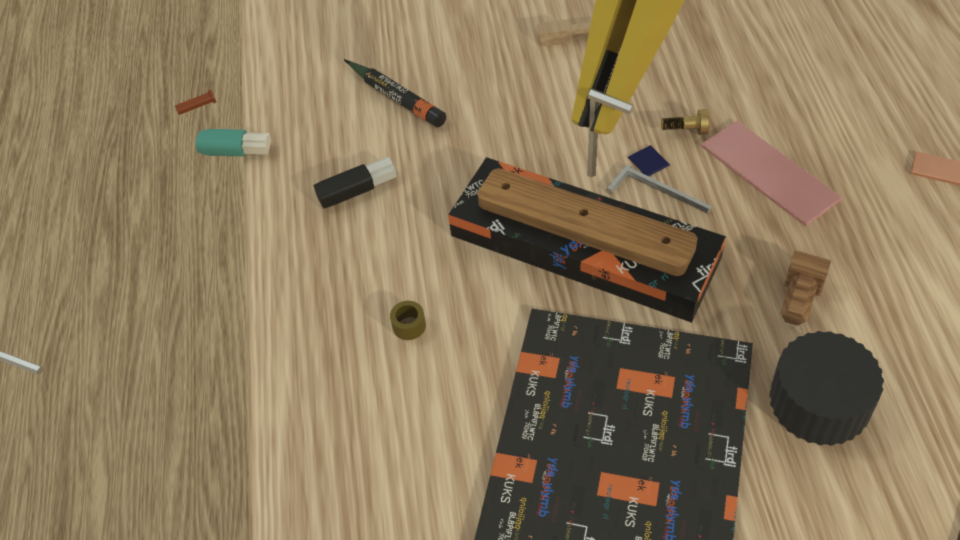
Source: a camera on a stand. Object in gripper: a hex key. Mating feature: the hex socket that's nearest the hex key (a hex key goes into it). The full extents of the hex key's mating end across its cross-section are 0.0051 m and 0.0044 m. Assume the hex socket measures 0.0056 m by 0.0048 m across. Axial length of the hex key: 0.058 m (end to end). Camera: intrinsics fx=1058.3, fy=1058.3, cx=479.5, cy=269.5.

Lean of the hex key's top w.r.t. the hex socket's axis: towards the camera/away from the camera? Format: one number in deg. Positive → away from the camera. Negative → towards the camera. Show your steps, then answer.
If it were straight, the hex key would be seen about 42° from end-on
It's seen about 42° from end-on
Its top leans 42 - 42 = 0°
=> 0
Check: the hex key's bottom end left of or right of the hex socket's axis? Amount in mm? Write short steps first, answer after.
Leading end at [591, 174], hex socket at [583, 212]
Gap along the axis ≈ 32.7 mm
Pushed straight in, it lands at [590, 214]
Its miss has a component of 6.5 px right
Scale that way ≈ 1.86 px/mm
Offset = 6.5 / 1.86 = 3.5 mm
=> 3.5 mm right
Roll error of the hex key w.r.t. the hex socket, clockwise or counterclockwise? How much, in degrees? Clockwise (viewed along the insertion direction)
Can't tell exactly from this view: somewhere between 25° clockwise and 7° counterclockwise. I'd look again from closer, or from another side.
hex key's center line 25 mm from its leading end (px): [593, 140]
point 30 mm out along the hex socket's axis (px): [584, 175]
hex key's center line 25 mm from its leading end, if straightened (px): [592, 140]
